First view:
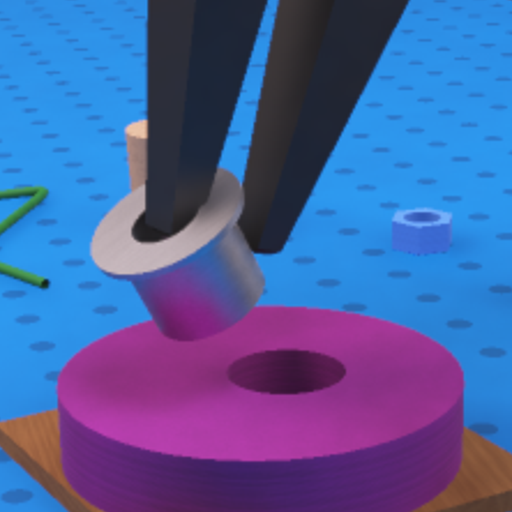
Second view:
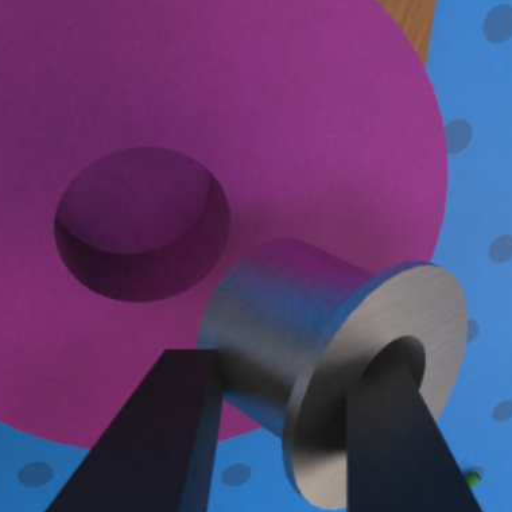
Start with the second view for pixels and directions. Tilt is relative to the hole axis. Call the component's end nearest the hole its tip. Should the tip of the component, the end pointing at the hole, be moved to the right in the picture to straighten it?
Yes
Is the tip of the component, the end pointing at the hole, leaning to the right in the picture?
No
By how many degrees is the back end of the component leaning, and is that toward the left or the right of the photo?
27.1°, toward the right.
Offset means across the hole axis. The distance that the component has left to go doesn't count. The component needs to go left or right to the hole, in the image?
Left
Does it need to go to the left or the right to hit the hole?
left
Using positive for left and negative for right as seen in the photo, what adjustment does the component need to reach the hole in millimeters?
+12.7 mm
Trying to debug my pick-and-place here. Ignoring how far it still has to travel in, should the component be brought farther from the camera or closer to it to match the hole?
Closer
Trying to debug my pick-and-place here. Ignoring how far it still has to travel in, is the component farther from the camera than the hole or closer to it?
Farther
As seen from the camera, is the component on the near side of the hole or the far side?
far
